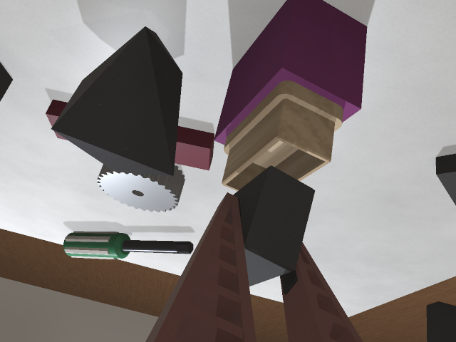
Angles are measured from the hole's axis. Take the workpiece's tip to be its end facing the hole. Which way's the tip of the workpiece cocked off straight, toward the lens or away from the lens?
Away

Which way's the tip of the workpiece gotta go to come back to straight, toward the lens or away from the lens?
Toward

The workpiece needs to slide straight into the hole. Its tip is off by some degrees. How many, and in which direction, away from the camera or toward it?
3 degrees, away from the camera.

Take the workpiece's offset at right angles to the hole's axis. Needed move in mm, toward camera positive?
-2.2 mm

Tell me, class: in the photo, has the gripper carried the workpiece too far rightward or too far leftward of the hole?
It has carried it too far leftward.

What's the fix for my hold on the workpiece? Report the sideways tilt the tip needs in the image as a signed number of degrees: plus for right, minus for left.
-6°
